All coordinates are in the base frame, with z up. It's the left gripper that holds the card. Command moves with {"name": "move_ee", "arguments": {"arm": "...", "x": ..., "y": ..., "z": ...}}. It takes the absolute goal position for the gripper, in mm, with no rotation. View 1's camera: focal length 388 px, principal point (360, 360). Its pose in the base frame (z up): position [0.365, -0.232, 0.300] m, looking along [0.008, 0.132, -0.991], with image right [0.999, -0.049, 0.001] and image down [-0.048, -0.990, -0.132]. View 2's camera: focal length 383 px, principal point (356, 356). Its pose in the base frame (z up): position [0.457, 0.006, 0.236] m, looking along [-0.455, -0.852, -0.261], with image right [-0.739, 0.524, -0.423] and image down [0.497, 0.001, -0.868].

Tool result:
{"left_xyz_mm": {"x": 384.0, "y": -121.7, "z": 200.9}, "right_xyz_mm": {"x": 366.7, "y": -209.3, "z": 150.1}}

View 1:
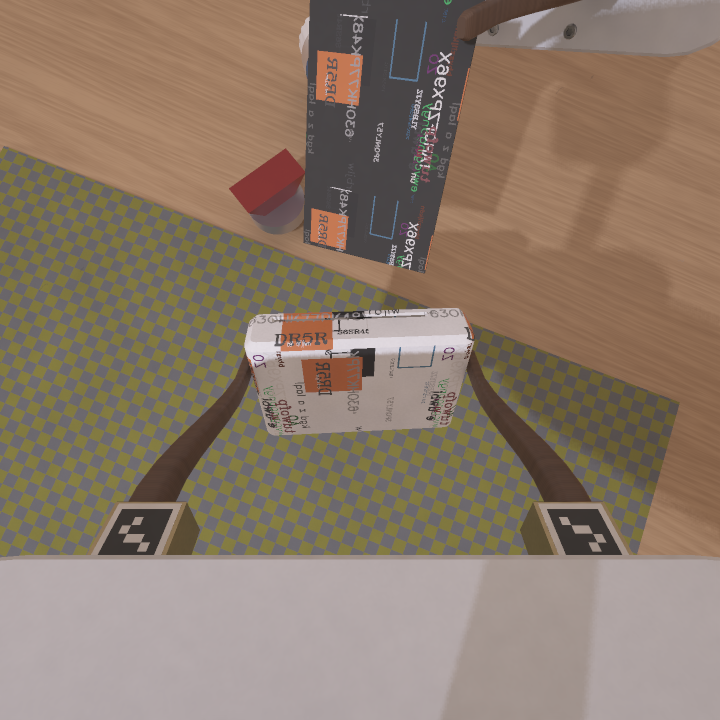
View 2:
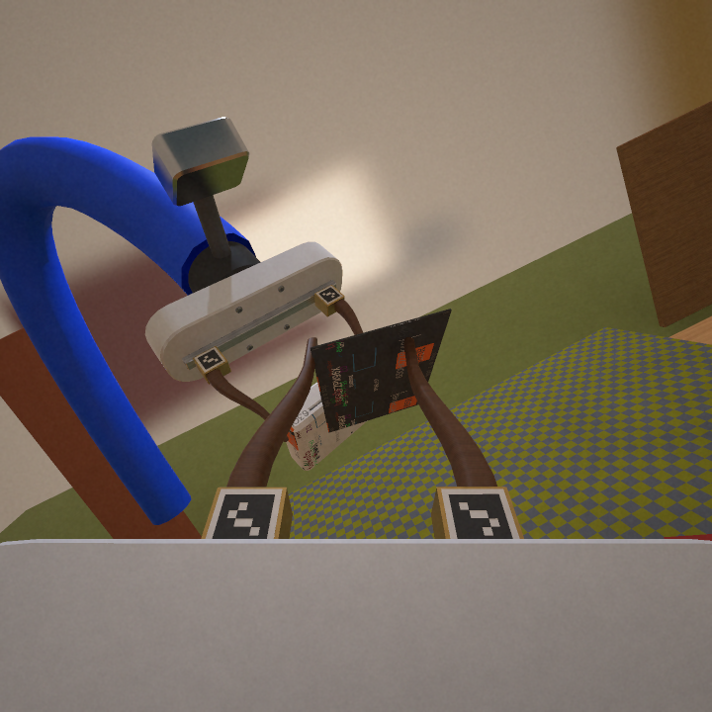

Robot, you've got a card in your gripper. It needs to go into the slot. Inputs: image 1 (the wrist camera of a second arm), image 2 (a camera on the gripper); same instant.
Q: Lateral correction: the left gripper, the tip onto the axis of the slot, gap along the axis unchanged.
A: {"name": "move_ee", "arguments": {"arm": "left", "x": 378.5, "y": -147.9, "z": 221.3}}
